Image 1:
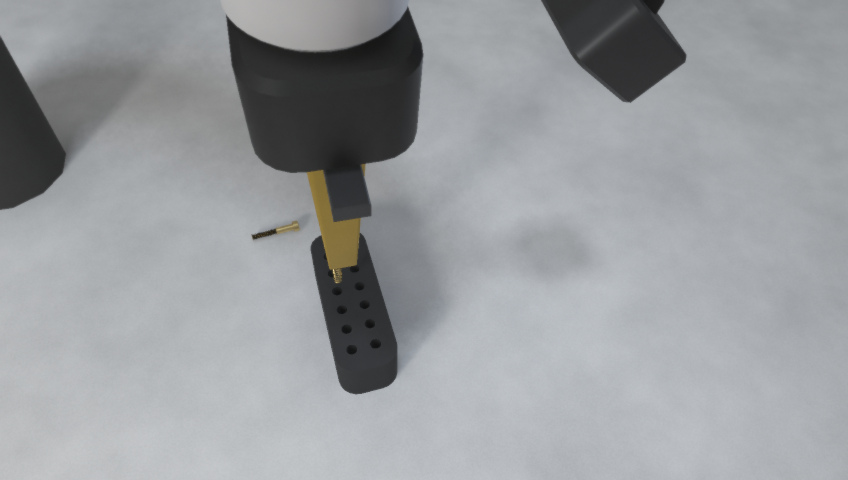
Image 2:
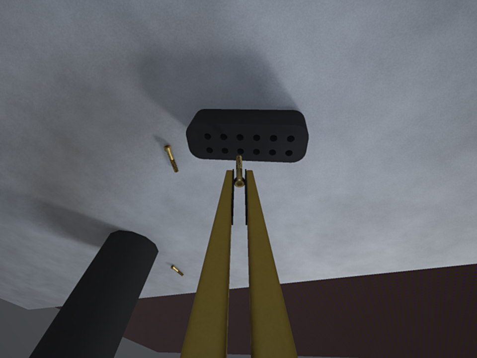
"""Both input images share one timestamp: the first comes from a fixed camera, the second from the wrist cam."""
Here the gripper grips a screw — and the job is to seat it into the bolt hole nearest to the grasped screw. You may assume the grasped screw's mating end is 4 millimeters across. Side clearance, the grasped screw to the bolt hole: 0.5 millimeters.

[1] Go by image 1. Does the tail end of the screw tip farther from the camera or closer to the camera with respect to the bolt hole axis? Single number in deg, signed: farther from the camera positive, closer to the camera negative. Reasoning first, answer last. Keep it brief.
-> Tip at (338, 279)
10 mm back along its center line: (337, 269)
If it were straight, that would be at (336, 267)
The difference has a component of 2.2 px closer to the camera
At about 1.73 px/mm, that's 2.2 / 1.73 = 1.3 mm
Its tail end leans asin(1.3 / 10) = 7° that way, so its tip points farther from the camera
=> -7
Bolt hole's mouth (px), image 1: (337, 291)
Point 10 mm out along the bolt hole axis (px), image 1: (335, 279)
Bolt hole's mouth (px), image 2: (240, 151)
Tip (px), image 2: (238, 157)
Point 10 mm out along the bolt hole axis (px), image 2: (238, 159)
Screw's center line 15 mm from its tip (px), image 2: (239, 171)
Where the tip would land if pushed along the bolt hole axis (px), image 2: (240, 150)
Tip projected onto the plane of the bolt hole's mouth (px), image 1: (339, 290)

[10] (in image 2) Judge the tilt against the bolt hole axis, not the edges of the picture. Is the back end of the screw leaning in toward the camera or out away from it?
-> toward

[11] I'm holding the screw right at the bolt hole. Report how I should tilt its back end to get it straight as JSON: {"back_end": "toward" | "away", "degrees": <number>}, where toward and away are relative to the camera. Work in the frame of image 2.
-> {"back_end": "away", "degrees": 2}
